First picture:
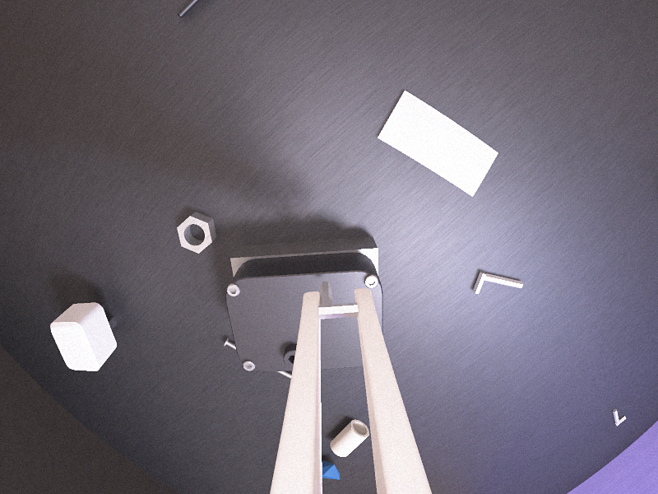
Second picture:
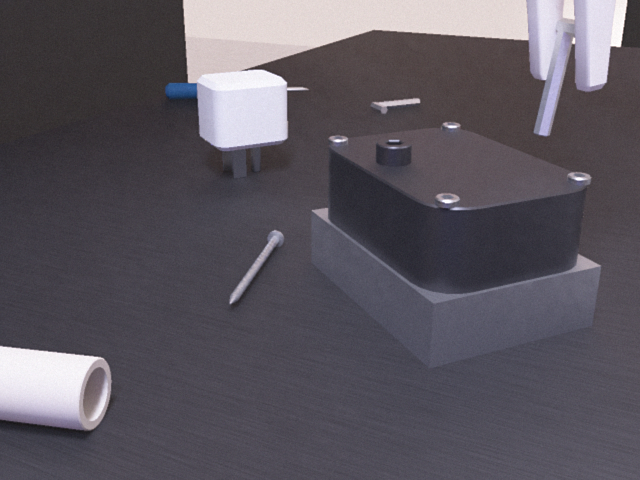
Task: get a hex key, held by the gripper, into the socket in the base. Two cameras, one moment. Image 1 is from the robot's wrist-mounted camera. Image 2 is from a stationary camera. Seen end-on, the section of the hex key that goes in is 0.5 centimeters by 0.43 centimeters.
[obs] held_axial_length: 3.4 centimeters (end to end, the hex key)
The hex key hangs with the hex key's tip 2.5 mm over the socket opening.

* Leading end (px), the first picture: (325, 286)
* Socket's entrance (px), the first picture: (294, 359)
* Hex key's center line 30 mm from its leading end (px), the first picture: (325, 309)
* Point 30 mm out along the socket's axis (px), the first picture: (289, 400)
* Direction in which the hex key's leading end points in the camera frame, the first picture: [-0.01, -0.18, 0.98]
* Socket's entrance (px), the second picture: (394, 142)
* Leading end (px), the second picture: (541, 134)
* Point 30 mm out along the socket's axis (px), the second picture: (398, 42)
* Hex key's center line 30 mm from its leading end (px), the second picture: (565, 34)
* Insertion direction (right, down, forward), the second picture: [0.00, 0.92, 0.38]
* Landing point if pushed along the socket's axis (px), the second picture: (540, 142)
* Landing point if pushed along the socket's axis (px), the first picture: (325, 283)

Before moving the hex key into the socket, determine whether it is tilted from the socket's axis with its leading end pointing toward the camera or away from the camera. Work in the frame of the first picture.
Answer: Away

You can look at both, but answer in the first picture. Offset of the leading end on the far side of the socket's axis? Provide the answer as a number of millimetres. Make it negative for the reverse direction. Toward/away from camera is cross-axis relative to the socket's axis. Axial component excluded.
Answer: -43

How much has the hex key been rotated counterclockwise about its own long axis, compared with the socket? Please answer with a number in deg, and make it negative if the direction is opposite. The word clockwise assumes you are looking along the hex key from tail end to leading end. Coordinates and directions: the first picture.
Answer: 0

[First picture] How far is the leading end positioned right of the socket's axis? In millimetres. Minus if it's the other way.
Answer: +12

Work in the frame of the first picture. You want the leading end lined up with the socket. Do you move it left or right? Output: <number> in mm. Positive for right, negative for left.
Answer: -12

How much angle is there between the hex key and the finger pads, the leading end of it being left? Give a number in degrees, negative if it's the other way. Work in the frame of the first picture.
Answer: +1
